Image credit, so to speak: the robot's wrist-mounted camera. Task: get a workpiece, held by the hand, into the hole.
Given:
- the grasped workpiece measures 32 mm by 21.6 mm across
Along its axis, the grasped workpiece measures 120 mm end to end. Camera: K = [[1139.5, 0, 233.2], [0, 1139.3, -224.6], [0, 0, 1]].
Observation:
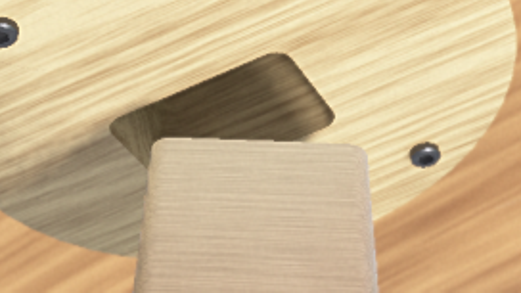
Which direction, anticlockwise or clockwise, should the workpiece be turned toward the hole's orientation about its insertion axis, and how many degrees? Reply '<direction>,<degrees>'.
anticlockwise,28
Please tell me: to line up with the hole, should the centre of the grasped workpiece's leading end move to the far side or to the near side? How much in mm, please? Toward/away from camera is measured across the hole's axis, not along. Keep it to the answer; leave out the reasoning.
0.6 mm to the far side
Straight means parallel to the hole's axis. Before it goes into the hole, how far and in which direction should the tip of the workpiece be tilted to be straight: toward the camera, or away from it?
6° toward the camera
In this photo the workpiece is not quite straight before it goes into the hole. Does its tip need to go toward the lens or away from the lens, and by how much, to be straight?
Toward the lens, 6°
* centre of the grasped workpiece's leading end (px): (258, 191)
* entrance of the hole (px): (223, 122)
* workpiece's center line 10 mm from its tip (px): (256, 248)
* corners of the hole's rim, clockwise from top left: (101, 124), (283, 46), (341, 121), (169, 191)
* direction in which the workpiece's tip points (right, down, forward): [0.04, -0.50, 0.86]
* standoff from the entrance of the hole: 13.6 mm
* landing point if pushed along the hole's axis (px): (247, 117)
